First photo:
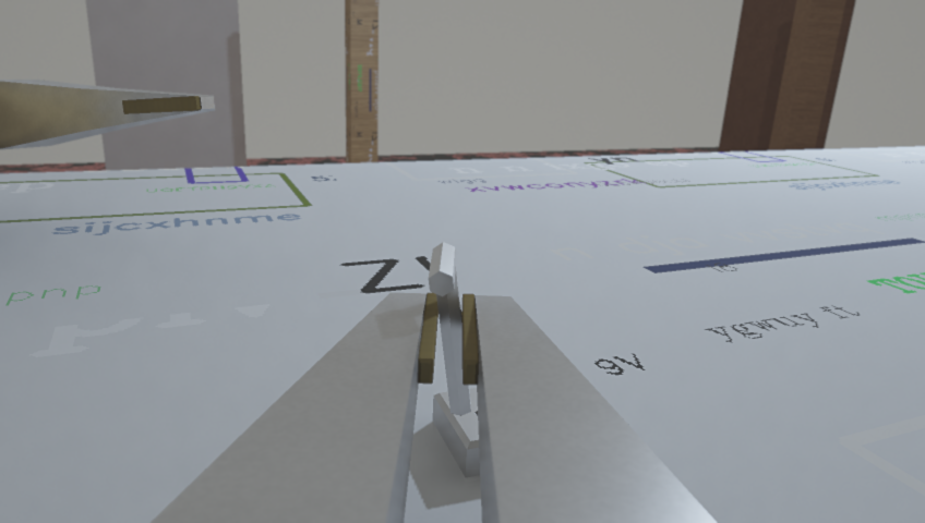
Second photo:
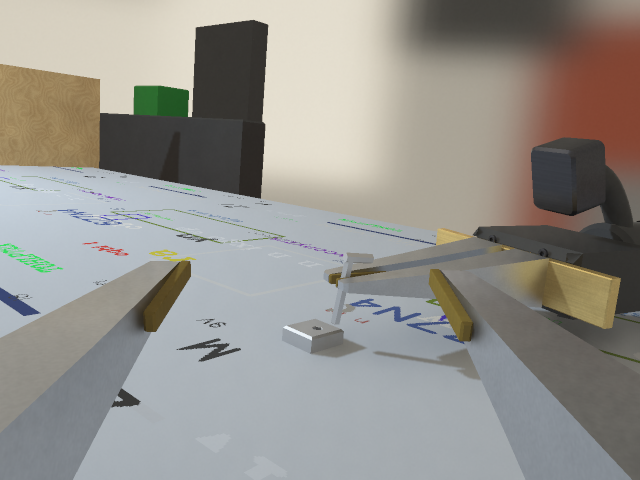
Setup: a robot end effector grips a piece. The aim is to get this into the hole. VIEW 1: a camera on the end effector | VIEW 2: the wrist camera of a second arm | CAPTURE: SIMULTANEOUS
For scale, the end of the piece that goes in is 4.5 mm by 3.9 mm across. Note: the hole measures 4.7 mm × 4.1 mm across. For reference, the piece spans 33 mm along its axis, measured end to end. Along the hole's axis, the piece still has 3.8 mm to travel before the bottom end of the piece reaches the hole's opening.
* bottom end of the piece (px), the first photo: [461, 410]
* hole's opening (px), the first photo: [486, 412]
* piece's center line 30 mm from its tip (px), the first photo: [444, 263]
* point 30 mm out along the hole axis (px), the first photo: [495, 270]
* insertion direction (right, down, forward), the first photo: [-0.05, 0.95, 0.32]
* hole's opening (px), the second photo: [317, 328]
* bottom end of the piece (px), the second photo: [335, 322]
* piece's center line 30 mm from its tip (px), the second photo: [349, 259]
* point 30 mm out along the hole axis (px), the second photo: [323, 262]
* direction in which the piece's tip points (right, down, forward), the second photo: [-0.19, 0.94, 0.27]
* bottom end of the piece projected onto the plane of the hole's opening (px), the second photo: [334, 331]
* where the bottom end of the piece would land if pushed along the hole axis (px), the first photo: [460, 427]
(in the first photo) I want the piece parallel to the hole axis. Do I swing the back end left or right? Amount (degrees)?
right, 8°
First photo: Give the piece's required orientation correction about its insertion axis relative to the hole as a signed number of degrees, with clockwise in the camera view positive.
-21°
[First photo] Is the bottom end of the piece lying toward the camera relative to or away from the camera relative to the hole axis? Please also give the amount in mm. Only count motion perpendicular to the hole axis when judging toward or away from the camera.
toward, 6.1 mm
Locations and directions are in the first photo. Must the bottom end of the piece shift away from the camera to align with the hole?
yes
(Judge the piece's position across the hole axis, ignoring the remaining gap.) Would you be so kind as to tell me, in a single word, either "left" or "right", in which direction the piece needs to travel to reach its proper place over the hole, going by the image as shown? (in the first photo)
right
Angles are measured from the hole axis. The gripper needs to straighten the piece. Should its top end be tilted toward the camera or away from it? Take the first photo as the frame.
away
